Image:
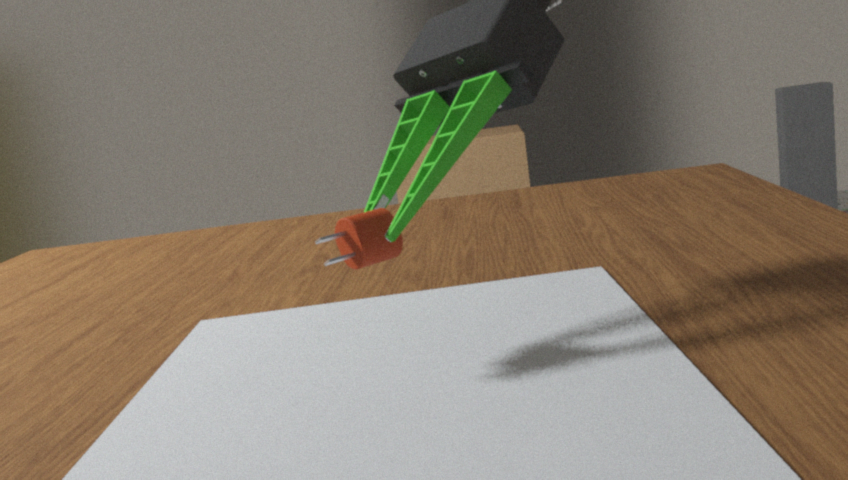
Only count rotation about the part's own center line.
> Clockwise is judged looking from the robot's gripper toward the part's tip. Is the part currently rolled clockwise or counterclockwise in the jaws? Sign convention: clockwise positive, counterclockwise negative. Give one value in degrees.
+16

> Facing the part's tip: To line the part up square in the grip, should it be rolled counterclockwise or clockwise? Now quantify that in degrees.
16 degrees clockwise

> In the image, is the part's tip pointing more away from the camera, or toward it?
Toward

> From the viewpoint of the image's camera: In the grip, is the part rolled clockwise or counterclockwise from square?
Counterclockwise

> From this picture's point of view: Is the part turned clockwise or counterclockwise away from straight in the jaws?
Counterclockwise
